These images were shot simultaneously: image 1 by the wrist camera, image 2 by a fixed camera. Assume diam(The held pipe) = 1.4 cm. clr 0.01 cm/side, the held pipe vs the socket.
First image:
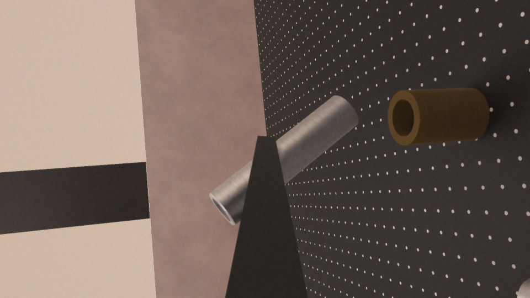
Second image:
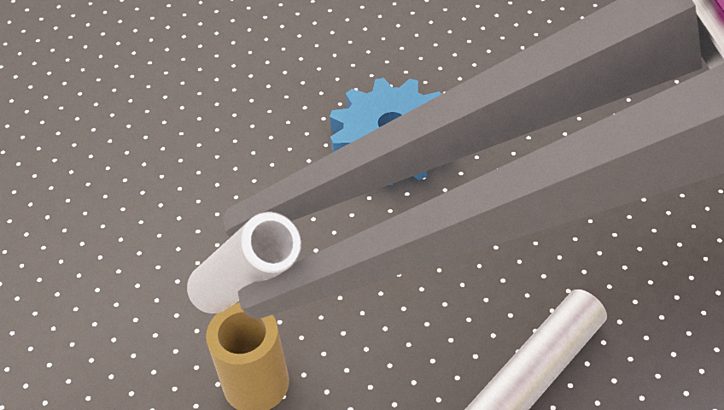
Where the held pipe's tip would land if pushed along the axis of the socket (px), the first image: (397, 108)
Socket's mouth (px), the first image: (402, 117)

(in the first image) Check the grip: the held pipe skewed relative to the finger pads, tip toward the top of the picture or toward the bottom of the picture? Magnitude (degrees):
26° up
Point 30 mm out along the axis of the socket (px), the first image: (330, 121)
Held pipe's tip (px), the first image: (344, 110)

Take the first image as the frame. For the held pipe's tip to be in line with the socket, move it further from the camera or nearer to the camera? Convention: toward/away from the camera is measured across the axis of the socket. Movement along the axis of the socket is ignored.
Nearer
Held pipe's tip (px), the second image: (212, 288)
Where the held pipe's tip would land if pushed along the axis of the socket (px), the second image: (225, 331)
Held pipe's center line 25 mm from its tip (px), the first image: (295, 150)

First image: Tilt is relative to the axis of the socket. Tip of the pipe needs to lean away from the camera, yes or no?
No

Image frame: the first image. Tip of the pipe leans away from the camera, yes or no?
Yes
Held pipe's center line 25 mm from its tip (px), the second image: (234, 270)
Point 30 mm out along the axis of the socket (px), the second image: (225, 275)
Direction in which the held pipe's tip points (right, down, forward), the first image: [0.76, -0.59, 0.27]

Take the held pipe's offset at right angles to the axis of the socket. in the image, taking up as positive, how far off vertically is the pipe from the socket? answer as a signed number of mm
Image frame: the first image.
+3.8 mm
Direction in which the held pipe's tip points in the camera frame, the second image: [-0.36, 0.26, 0.90]

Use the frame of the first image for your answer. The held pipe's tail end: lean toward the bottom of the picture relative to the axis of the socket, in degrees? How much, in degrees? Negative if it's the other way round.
+32
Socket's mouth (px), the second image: (241, 332)

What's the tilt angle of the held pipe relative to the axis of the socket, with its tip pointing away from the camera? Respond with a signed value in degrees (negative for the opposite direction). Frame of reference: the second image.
+29
